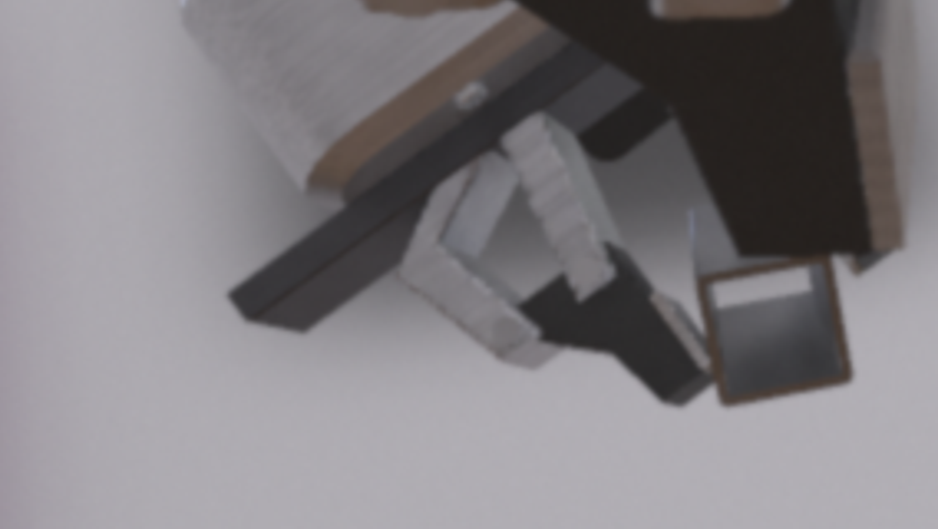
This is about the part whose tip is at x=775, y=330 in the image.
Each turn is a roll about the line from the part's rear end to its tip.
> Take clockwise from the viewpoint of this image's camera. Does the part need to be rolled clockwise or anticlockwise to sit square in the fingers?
anticlockwise

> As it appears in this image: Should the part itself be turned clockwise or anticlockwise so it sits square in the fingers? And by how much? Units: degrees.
26° anticlockwise
